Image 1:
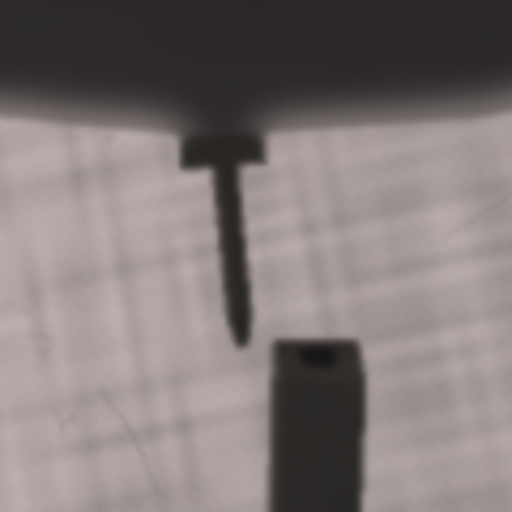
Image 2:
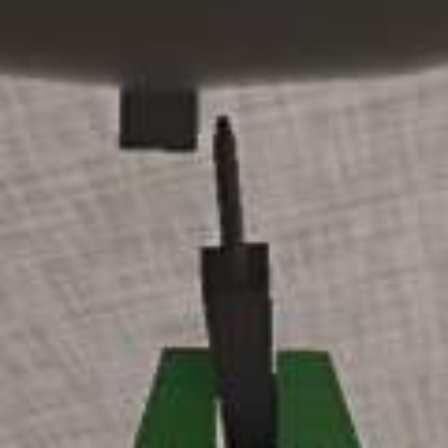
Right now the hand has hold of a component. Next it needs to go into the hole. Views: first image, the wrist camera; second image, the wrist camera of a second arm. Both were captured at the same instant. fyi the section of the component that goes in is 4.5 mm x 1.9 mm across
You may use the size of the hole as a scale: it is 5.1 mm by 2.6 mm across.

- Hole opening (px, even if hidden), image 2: (158, 129)
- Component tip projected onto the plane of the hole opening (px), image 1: (242, 345)
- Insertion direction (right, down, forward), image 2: [-0.01, -0.88, -0.47]
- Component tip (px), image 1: (242, 343)
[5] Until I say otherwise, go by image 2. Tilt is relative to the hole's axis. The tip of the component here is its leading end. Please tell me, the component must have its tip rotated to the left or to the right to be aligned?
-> To the right.
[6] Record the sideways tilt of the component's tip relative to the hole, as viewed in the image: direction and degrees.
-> Left, 6°
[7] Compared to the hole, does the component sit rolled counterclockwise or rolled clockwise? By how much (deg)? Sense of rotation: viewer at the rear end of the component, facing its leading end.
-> Hard to tell from this view: somewhere between 23° clockwise and 9° counterclockwise. A closer look or another angle would help.
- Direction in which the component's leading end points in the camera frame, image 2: [-0.12, -0.88, -0.46]
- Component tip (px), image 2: (222, 122)
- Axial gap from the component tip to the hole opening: 0.2 mm
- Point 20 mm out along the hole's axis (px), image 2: (153, 339)
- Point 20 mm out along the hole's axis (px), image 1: (326, 73)
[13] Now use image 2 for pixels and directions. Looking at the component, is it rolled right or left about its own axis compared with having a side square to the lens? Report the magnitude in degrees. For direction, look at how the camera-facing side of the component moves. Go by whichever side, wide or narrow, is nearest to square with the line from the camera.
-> Can't tell exactly from this view: somewhere between 6° left and 26° right. I'd look again from closer, or from another side.
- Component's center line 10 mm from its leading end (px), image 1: (228, 206)
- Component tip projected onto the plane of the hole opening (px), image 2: (222, 119)
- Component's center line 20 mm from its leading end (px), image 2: (240, 330)
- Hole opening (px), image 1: (318, 356)
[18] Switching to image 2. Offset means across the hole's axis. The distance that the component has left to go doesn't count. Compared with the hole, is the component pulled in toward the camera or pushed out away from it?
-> Pushed out
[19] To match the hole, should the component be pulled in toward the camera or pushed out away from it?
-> Pulled in
